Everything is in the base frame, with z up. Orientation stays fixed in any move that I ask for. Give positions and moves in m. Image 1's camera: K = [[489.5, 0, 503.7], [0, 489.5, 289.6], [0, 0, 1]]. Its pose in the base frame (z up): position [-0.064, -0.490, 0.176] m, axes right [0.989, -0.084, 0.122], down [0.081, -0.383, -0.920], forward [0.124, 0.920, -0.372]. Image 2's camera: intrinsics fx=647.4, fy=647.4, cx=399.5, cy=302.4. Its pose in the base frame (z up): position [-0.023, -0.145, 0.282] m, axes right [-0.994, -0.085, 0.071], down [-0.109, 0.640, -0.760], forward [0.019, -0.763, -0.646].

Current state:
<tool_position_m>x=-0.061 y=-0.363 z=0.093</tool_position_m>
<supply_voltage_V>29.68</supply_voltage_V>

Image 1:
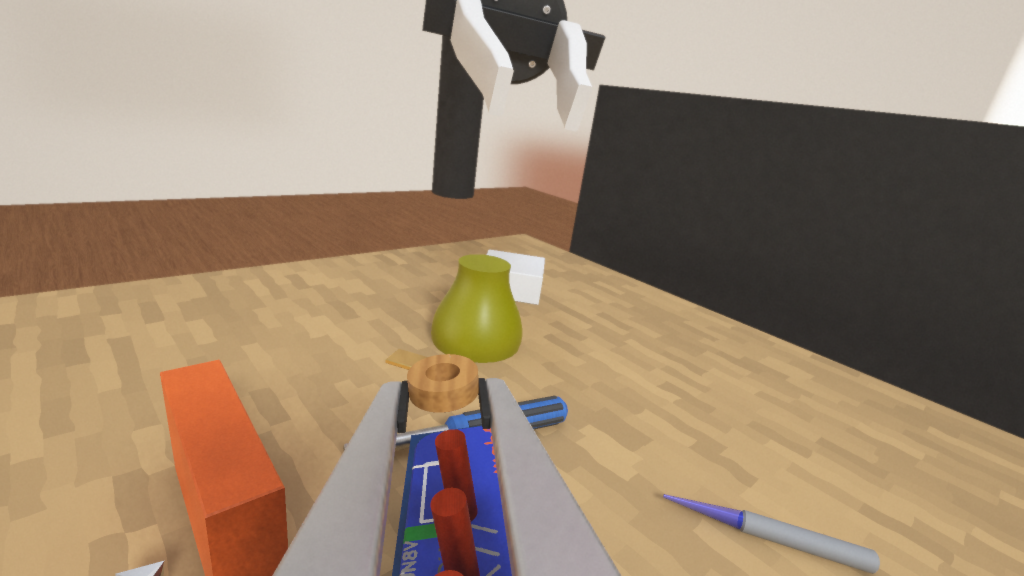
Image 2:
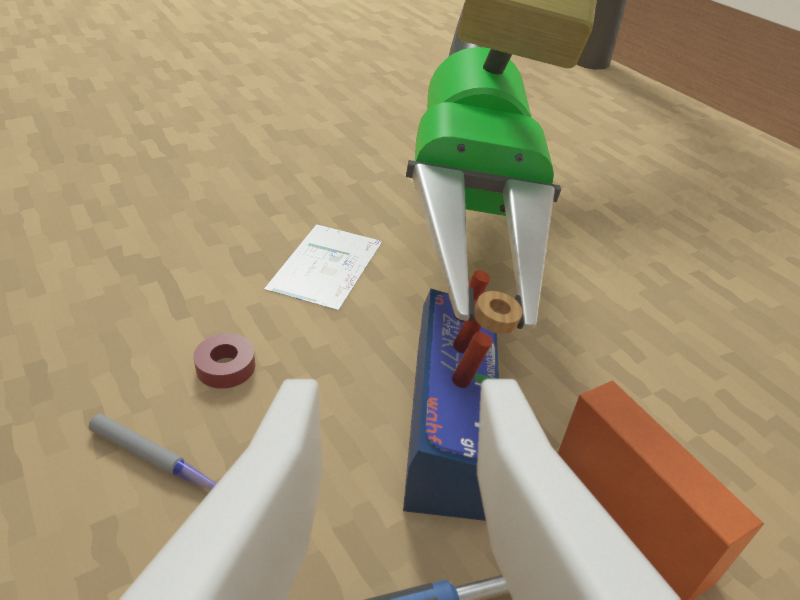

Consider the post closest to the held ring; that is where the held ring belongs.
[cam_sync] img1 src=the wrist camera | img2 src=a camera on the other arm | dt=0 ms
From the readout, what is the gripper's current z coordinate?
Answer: 0.093 m
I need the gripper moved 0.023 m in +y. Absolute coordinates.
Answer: x=-0.061 y=-0.340 z=0.093
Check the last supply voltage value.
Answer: 29.68 V
